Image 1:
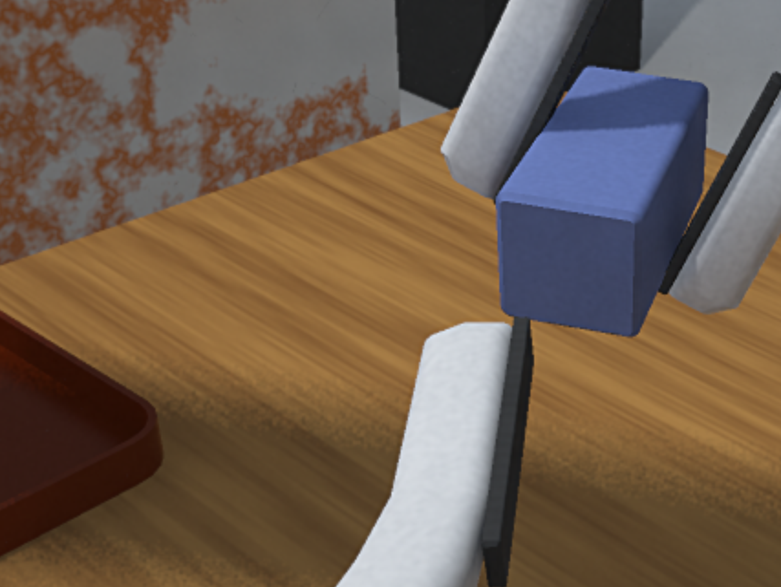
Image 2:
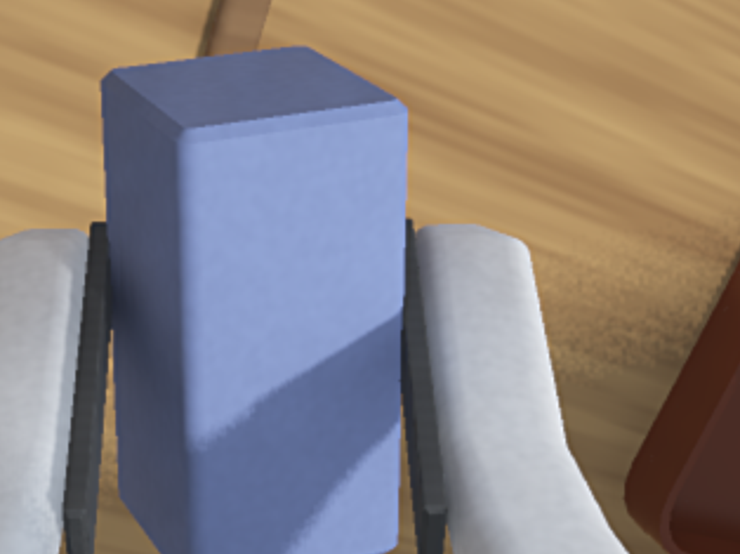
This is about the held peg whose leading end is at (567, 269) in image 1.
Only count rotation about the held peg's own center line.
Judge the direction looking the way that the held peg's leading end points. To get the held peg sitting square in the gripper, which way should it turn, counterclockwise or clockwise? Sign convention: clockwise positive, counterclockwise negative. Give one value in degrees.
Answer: -23
